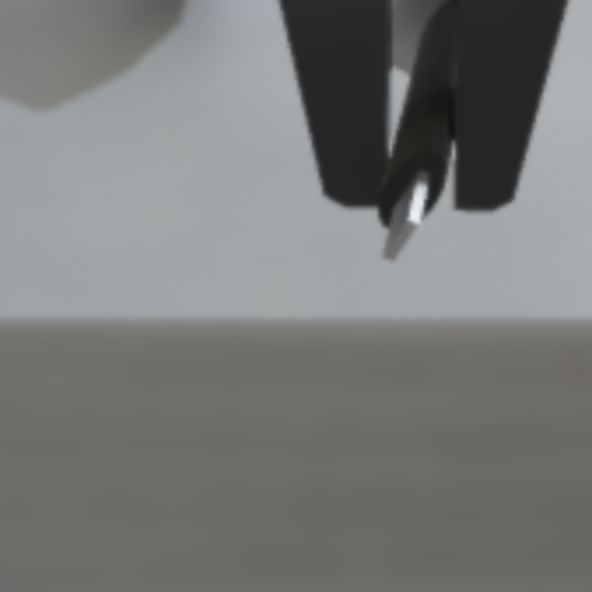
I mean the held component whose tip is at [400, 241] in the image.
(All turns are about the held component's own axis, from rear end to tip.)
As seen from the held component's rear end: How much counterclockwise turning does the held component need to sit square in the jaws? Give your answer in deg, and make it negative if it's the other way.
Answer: -30
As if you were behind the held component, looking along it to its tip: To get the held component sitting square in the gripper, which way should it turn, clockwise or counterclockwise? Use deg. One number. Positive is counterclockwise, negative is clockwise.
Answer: -30
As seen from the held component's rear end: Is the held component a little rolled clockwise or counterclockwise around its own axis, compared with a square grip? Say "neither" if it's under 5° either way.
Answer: Counterclockwise
